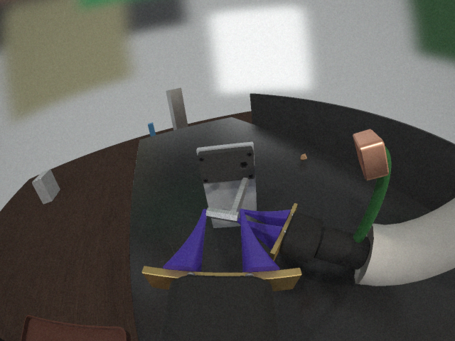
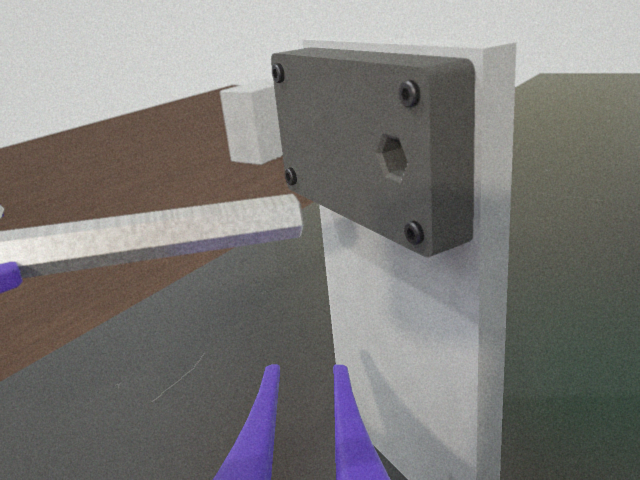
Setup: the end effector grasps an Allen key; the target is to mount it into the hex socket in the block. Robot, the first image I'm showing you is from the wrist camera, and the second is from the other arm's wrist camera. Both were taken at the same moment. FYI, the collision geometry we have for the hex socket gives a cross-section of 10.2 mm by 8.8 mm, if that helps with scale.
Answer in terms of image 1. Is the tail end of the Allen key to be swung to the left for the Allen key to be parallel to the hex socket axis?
no

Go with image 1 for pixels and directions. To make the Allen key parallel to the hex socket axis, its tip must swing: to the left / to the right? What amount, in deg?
14° left

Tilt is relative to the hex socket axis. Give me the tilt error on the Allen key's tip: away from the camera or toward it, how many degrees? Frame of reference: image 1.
Away from the camera, 5°

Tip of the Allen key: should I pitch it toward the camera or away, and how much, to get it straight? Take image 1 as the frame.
Toward, 5°

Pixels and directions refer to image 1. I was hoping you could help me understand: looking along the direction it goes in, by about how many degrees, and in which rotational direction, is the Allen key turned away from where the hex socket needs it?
6° clockwise

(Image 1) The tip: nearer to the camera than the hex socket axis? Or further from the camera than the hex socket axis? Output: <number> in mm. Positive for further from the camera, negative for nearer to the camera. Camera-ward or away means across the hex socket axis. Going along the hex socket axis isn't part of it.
7
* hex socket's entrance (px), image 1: [243, 165]
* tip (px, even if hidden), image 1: [245, 180]
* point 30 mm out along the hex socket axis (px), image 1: [245, 177]
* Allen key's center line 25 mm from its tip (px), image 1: [241, 191]
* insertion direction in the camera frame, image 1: [0.00, -0.47, 0.88]
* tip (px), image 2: [298, 215]
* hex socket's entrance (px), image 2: [391, 158]
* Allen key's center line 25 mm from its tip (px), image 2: [183, 231]
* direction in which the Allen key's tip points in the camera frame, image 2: [0.96, -0.14, 0.25]
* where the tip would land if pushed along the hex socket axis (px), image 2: [392, 186]
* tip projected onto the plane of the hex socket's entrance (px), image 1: [243, 170]
